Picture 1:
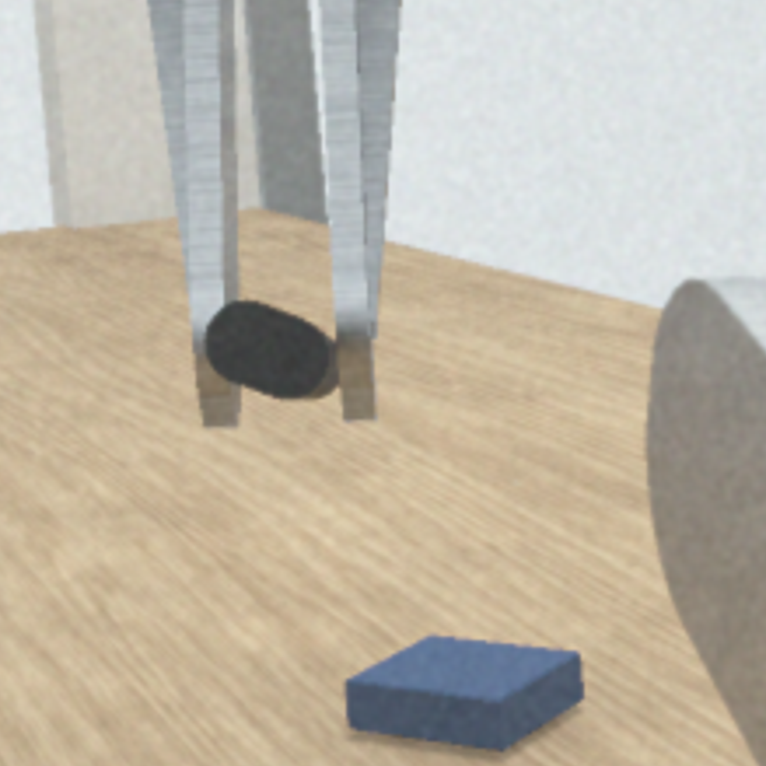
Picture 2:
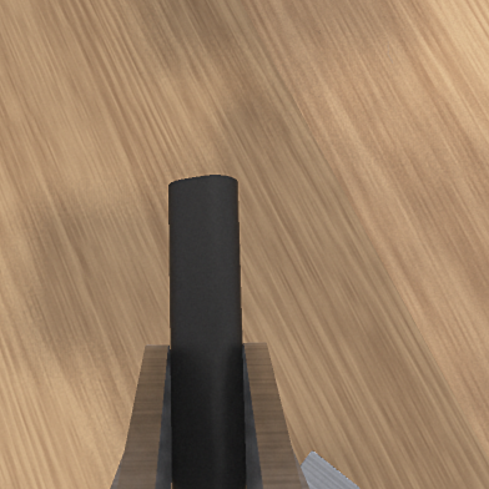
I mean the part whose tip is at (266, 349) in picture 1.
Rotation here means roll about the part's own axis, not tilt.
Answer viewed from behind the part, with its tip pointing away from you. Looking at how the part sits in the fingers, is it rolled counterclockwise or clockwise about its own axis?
Counterclockwise
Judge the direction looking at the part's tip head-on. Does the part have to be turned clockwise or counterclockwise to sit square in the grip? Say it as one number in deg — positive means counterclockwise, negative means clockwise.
+23.9
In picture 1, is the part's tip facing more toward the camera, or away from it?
Toward
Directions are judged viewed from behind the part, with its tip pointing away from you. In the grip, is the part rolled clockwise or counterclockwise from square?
Counterclockwise
